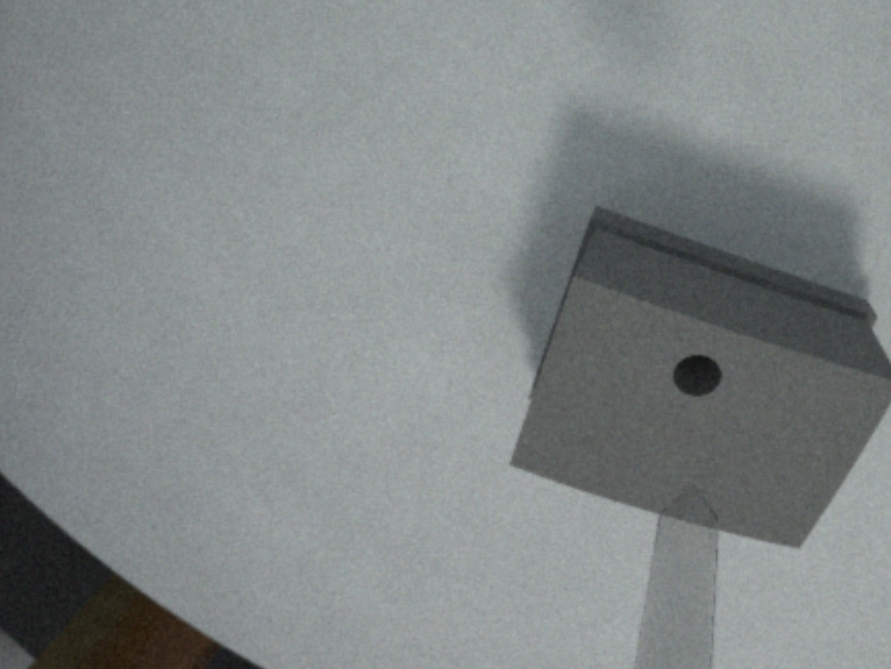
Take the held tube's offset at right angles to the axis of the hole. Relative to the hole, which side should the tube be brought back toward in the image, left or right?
Right

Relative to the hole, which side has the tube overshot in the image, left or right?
Left

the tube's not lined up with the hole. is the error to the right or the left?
to the left

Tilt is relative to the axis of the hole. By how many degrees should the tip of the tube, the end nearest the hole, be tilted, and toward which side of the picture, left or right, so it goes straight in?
3° to the left
